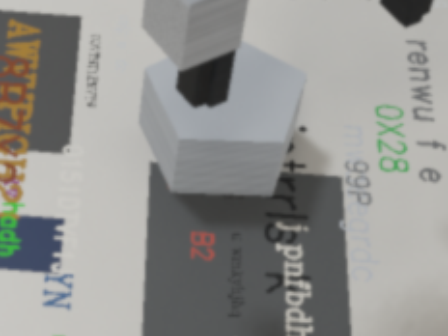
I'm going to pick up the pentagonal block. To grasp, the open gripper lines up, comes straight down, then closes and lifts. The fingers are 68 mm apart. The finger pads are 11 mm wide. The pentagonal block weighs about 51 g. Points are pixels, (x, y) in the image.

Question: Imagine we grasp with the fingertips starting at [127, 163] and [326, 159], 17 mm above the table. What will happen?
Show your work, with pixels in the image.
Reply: Way in: clear.
The fingers overlap it by 10 mm from their tips.
Width at the pads: 38 mm
Once gripped, the pads press on it about 20° from head-on.
Weight: about 51 g
Center of mass: [222, 117], 23 mm horizontally from the middle of where it's gripped
The pads can hold that.
Answer: It's held firmly, and lifts cleanly.
